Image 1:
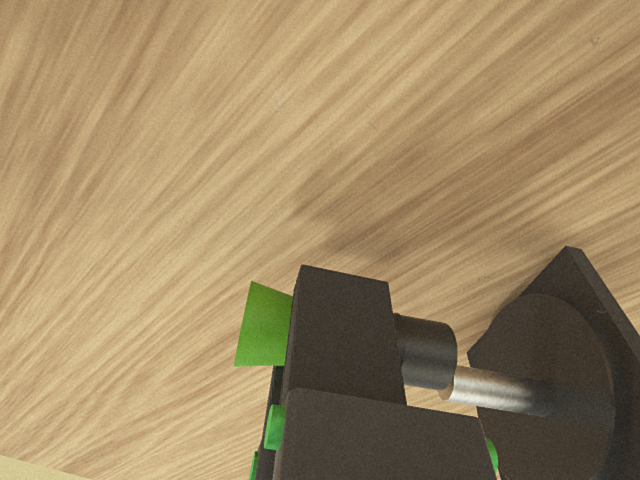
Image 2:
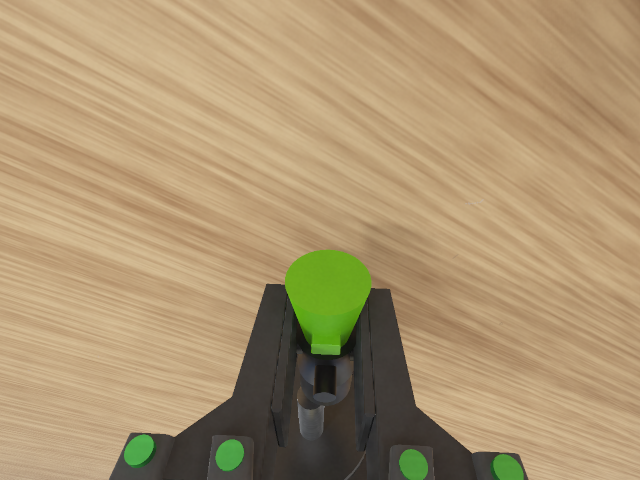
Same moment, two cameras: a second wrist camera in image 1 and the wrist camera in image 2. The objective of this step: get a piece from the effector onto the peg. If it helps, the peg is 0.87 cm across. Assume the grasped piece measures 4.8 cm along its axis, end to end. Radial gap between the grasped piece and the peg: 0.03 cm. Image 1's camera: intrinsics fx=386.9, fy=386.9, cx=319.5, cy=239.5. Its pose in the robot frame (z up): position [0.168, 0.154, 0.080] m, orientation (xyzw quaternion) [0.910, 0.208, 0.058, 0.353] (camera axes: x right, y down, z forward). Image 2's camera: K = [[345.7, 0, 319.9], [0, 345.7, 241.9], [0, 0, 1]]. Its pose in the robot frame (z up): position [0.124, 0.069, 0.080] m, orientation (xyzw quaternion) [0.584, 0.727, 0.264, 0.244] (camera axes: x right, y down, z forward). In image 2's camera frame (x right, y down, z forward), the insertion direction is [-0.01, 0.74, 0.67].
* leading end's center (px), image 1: (441, 355)
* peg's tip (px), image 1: (444, 381)
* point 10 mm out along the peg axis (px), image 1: (406, 375)
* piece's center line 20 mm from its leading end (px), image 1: (362, 342)
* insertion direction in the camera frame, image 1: [0.97, 0.20, 0.13]
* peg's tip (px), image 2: (310, 395)
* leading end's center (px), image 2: (325, 380)
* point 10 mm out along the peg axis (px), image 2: (310, 380)
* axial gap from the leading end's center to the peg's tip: 2.3 mm
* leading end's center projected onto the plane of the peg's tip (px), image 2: (325, 383)
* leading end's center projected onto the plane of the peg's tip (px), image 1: (450, 357)
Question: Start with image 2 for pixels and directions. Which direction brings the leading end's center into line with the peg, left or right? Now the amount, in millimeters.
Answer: 4.7 mm left
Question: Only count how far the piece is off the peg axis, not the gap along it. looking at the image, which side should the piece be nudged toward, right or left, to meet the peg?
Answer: left
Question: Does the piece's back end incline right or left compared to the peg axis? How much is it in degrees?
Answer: 0 degrees
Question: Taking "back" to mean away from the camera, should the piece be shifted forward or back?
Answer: forward
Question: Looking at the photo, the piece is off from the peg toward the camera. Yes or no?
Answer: No
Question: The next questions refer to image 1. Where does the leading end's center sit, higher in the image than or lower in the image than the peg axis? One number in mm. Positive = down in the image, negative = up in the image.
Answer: -5.8
